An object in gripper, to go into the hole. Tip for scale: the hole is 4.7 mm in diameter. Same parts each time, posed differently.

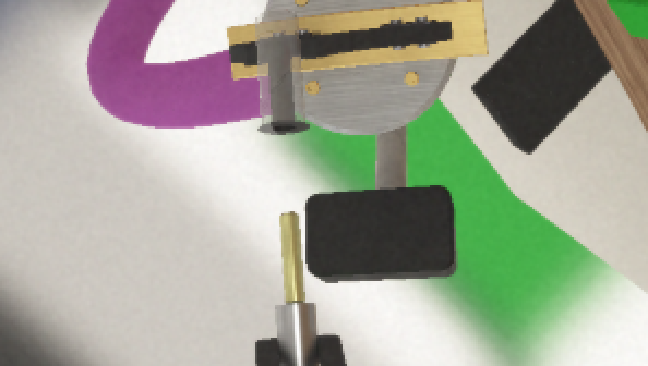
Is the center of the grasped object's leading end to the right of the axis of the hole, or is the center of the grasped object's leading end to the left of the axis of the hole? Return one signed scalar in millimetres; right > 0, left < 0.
-0.1
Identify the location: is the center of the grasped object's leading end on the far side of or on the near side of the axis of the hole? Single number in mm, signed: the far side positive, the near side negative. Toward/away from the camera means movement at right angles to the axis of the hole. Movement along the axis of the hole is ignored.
0.2
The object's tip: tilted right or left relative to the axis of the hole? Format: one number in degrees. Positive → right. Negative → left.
0
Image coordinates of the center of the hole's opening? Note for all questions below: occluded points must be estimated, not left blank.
(284, 127)
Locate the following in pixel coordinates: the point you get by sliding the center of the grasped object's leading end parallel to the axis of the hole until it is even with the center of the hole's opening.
(283, 128)

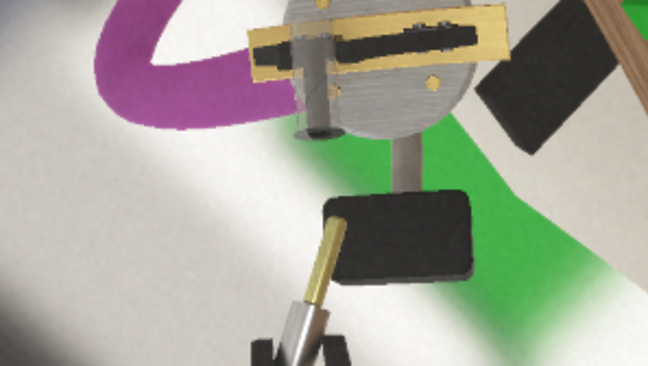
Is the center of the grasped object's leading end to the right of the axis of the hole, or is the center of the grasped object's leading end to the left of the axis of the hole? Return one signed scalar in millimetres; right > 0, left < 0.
2.4
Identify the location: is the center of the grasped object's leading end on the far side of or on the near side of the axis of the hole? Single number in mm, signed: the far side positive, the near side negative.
1.8
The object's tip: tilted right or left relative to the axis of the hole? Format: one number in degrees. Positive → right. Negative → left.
21
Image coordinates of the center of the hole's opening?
(319, 134)
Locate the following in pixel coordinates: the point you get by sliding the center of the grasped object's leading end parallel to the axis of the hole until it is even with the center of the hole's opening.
(332, 135)

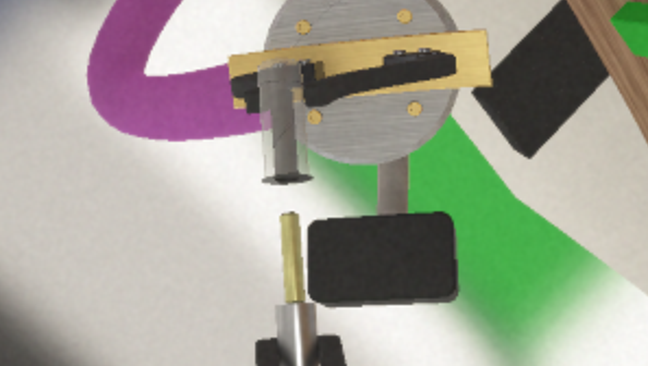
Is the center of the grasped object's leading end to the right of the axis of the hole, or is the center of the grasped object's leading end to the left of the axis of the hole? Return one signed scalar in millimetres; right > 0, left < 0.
0.0
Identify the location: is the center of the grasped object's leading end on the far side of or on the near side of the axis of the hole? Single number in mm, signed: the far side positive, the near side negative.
0.2
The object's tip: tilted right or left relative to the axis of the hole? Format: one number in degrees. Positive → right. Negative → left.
0
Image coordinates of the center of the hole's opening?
(287, 179)
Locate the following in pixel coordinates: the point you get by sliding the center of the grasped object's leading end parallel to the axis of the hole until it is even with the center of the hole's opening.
(287, 179)

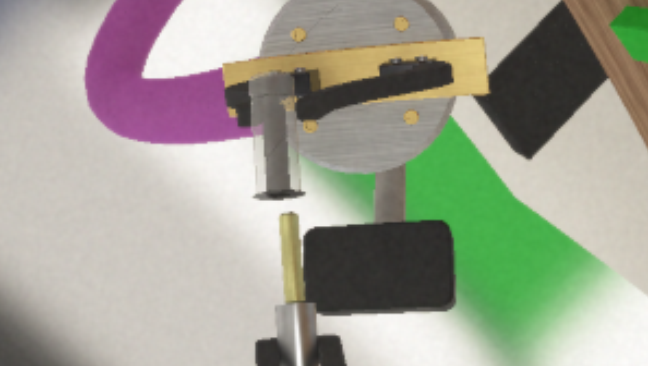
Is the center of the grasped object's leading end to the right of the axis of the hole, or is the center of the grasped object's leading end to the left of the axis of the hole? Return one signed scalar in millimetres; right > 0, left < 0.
1.6
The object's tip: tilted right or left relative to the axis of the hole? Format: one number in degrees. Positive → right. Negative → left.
-1
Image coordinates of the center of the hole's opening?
(279, 195)
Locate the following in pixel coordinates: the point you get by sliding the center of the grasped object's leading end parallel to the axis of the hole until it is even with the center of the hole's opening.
(287, 197)

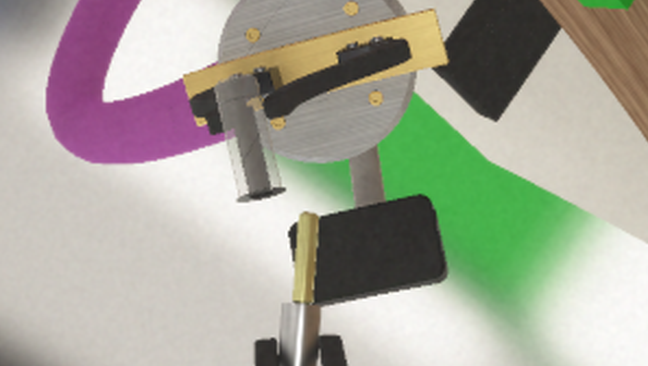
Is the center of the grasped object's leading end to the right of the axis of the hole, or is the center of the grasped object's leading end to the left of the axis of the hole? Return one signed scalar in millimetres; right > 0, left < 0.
8.3
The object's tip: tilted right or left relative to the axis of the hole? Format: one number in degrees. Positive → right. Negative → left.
17
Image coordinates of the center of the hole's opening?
(261, 194)
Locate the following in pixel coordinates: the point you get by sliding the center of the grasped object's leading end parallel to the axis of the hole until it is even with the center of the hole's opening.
(302, 185)

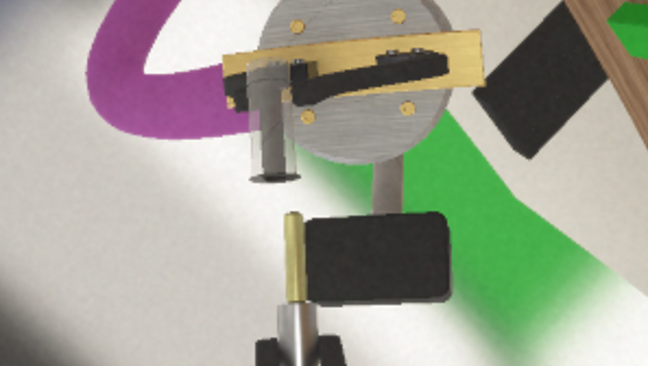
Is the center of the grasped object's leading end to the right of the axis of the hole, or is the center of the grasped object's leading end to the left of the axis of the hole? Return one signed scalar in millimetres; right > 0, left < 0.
3.2
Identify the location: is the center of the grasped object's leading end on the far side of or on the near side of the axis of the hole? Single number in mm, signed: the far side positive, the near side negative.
-0.3
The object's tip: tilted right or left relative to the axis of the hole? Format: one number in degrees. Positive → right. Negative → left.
1
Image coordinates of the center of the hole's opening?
(274, 178)
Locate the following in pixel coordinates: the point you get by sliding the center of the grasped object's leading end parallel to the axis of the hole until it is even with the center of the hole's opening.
(291, 176)

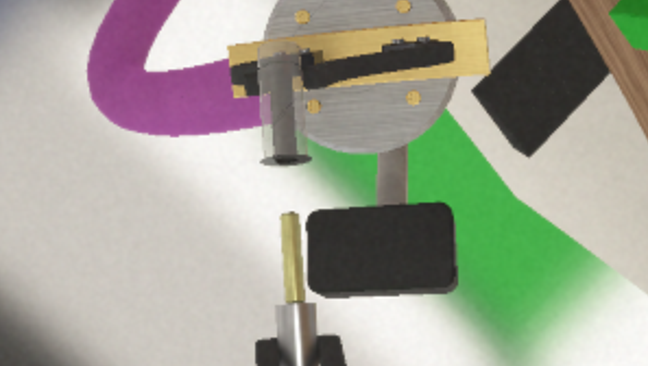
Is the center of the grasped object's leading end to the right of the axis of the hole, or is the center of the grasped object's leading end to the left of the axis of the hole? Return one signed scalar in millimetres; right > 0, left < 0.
0.0
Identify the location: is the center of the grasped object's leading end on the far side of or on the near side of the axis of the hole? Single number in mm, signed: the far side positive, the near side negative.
0.0
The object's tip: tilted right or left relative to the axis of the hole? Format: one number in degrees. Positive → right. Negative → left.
0
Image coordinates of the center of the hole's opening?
(286, 160)
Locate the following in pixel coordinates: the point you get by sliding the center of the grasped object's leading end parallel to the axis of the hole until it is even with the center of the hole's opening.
(286, 160)

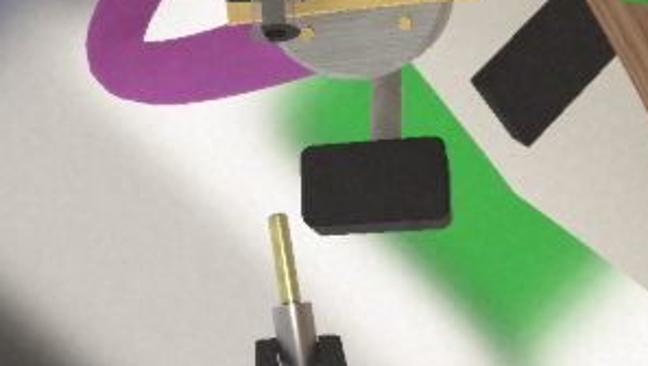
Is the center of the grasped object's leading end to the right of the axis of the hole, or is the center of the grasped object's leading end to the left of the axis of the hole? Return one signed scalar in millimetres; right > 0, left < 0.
-1.9
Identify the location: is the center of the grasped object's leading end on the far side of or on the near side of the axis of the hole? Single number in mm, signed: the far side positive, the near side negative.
1.7
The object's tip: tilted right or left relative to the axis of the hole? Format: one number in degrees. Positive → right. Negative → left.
-5
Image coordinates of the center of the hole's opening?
(274, 33)
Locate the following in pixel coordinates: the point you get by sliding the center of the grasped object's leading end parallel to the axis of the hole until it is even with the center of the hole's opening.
(265, 36)
